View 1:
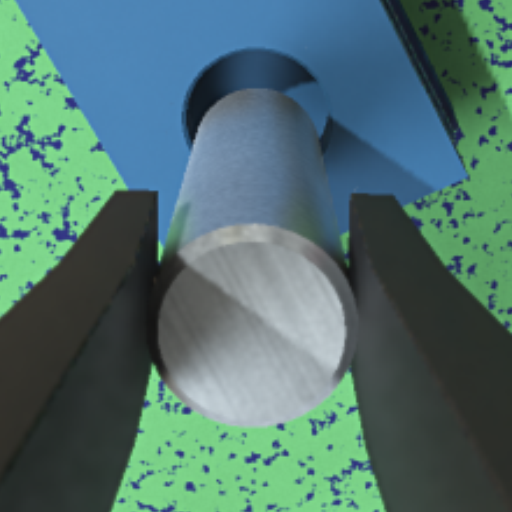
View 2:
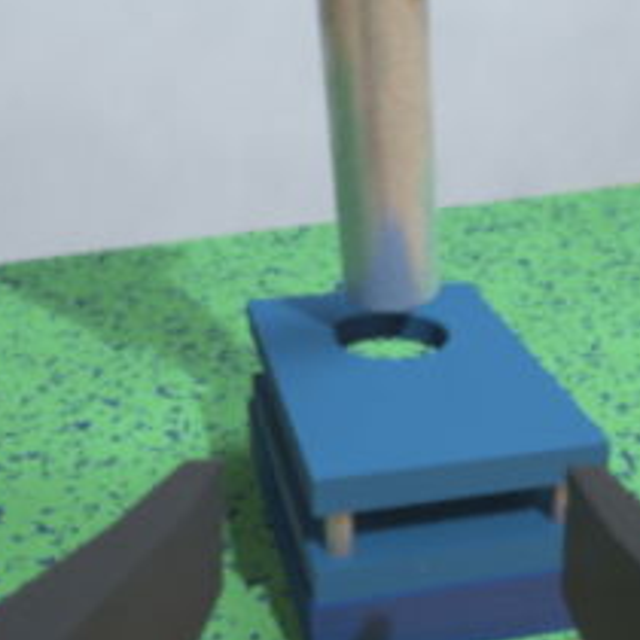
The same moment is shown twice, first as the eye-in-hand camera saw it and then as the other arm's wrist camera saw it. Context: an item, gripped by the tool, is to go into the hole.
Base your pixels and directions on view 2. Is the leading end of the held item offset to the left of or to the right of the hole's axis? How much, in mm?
0.0 mm

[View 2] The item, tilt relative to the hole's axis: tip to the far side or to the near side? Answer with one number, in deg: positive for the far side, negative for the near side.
+9

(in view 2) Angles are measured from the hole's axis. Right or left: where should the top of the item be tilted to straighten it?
right

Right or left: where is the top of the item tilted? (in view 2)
left

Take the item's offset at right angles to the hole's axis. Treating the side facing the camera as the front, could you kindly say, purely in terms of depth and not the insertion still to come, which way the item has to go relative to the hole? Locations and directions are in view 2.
Toward the front

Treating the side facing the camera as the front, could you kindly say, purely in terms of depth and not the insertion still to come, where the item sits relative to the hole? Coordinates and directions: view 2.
Behind it

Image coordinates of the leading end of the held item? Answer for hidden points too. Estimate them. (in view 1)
(257, 148)

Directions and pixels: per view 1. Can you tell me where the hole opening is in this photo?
(257, 120)

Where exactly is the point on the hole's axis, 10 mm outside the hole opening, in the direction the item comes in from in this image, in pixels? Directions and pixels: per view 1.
(254, 141)

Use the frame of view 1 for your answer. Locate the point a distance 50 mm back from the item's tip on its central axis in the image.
(254, 229)

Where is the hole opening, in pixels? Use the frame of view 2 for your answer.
(390, 332)

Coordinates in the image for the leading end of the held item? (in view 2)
(391, 291)

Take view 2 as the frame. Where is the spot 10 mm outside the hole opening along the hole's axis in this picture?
(391, 289)

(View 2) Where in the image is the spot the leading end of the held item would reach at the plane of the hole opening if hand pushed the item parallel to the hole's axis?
(391, 329)

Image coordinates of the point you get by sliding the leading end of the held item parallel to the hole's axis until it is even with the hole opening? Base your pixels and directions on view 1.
(259, 129)
